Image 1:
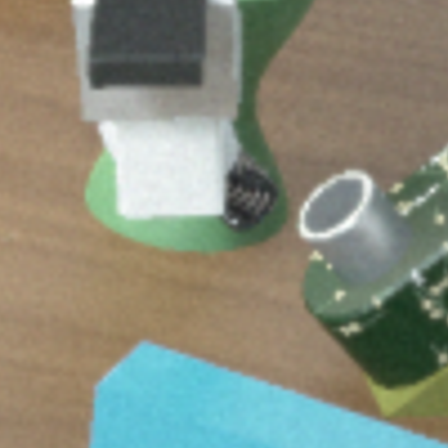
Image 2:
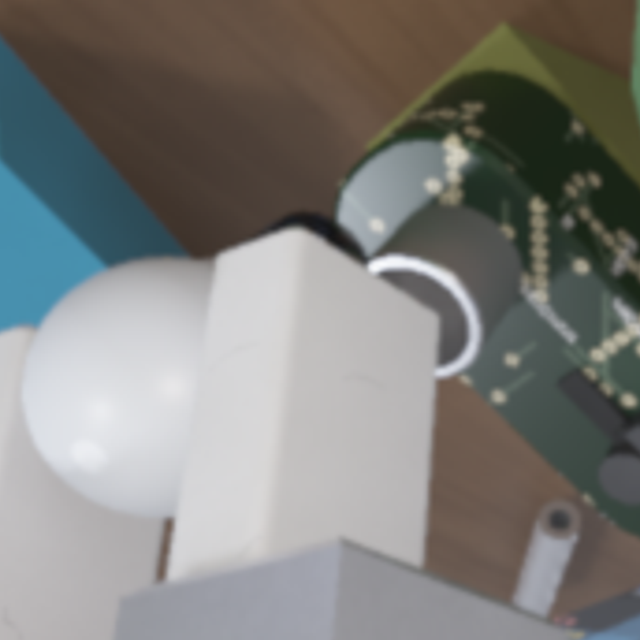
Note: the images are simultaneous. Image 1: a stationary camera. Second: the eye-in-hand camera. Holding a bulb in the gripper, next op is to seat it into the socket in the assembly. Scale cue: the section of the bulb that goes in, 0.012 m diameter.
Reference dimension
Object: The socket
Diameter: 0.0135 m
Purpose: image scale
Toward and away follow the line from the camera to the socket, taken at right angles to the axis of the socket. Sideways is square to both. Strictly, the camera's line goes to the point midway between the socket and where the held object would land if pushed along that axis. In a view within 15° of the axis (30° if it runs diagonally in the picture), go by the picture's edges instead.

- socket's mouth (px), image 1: (334, 204)
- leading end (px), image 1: (254, 207)
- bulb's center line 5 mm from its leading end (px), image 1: (237, 190)
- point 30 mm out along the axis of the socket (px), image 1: (237, 95)
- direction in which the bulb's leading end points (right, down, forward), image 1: [0.65, 0.60, 0.45]
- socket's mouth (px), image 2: (413, 319)
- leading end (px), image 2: (320, 261)
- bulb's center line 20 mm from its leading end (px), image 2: (210, 355)
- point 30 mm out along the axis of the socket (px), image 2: (277, 483)
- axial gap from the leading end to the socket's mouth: 7.6 mm
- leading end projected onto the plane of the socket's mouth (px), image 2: (354, 228)
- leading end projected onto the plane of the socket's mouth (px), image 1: (279, 234)

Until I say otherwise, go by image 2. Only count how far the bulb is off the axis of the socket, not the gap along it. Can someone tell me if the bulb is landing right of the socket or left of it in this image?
It's landing left of it.

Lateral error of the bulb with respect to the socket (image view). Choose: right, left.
Left

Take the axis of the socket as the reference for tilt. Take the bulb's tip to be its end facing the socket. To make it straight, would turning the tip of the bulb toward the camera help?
Yes

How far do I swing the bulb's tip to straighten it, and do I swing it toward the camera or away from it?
2°, toward the camera

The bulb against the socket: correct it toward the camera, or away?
away

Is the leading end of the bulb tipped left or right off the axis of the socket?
right

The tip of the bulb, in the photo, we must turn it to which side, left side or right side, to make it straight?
left

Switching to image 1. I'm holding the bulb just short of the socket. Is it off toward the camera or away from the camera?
It's off away from the camera.

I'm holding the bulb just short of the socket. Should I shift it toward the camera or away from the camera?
I should shift it toward the camera.
